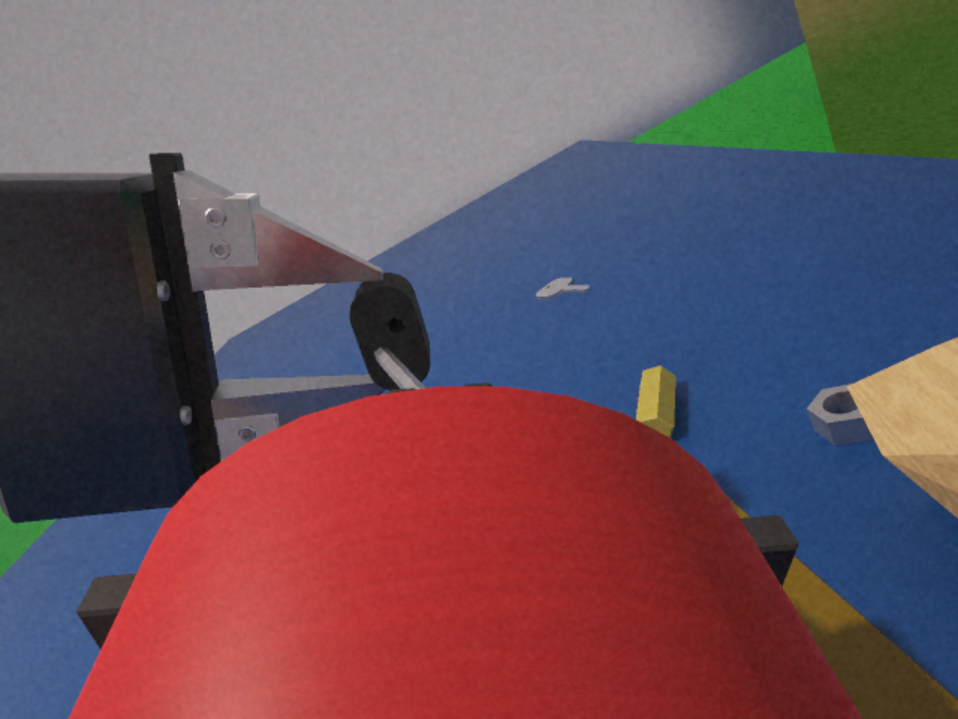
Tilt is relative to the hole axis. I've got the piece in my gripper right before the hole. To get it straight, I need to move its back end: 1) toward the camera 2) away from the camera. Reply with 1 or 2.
2

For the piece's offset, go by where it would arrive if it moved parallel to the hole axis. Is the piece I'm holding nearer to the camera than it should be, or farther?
It's farther than it should be.

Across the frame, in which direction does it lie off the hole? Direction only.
left

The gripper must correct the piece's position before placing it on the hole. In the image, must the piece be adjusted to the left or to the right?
To the right

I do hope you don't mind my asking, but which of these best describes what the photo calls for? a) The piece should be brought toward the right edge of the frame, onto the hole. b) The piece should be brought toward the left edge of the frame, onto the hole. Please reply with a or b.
a

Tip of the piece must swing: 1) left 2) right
2

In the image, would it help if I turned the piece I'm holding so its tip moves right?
Yes

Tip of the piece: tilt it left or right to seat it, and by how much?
Right by 18°
